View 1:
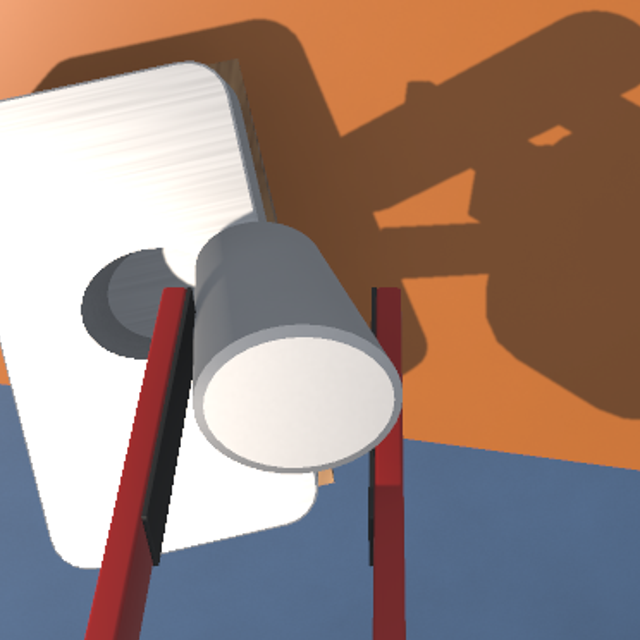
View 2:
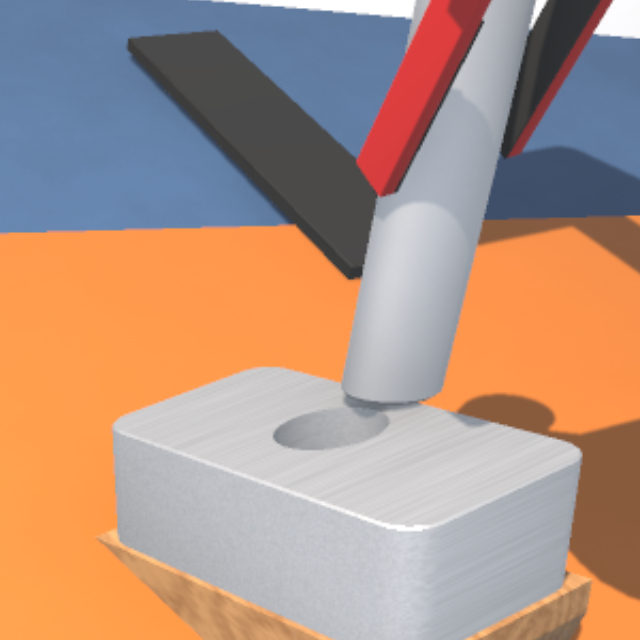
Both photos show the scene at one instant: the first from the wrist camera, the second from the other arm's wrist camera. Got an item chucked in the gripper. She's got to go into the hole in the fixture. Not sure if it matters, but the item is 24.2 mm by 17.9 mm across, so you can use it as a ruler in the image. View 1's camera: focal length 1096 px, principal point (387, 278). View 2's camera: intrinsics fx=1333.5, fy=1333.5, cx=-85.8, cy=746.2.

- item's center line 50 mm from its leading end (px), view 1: (277, 327)
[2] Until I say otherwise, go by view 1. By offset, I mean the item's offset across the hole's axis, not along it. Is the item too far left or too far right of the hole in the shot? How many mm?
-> Right, 20.5 mm
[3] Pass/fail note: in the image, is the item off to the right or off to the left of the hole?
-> Off to the right
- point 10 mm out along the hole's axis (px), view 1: (144, 310)
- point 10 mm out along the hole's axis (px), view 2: (332, 383)
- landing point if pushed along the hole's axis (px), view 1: (260, 266)
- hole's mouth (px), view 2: (331, 428)
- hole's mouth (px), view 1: (152, 304)
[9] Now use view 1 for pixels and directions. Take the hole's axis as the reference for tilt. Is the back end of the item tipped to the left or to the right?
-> right
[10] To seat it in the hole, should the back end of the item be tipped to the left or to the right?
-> left
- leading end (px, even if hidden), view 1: (259, 267)
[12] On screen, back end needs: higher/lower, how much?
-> Higher, 6°
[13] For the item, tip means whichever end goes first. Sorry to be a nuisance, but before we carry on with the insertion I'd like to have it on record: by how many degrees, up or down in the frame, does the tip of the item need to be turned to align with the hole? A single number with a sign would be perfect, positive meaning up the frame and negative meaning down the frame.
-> -6°
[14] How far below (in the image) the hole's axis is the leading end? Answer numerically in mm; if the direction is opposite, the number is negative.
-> -7.2
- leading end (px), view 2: (390, 391)
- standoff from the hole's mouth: 1.5 mm
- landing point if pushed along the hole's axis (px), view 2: (390, 397)
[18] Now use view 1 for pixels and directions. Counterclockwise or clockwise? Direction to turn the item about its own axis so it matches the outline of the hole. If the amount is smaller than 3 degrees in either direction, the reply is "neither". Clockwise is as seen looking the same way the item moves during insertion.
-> counterclockwise
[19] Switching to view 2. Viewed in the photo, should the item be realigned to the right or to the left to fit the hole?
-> Left
